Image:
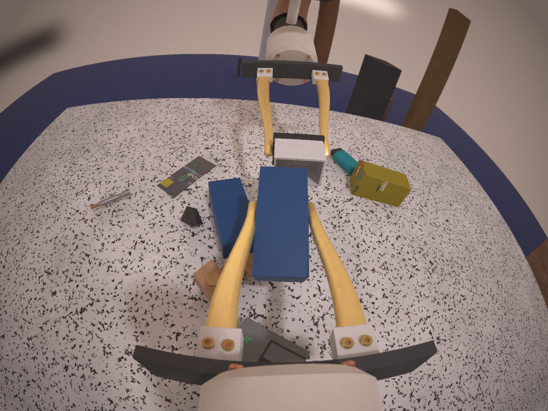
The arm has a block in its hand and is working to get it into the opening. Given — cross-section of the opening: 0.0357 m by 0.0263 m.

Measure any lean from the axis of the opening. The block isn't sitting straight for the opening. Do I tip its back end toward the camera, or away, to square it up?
Toward
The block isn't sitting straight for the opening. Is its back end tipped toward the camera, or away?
Away
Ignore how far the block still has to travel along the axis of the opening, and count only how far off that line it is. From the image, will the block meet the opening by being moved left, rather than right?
No
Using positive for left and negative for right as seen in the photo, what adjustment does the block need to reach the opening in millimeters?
-12 mm
